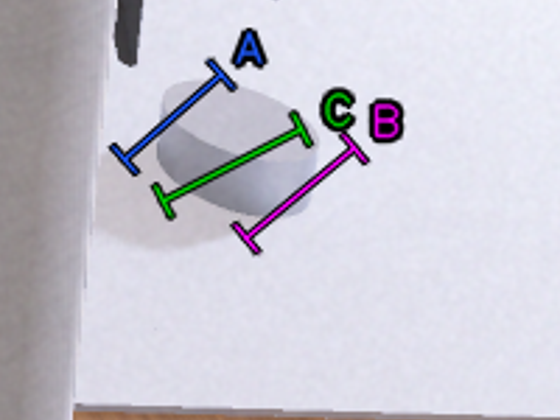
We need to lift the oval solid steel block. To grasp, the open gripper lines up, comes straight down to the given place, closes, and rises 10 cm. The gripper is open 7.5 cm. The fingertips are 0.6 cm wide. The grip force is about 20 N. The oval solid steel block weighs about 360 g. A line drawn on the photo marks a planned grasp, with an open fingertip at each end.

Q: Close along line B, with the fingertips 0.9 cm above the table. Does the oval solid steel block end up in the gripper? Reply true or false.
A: false
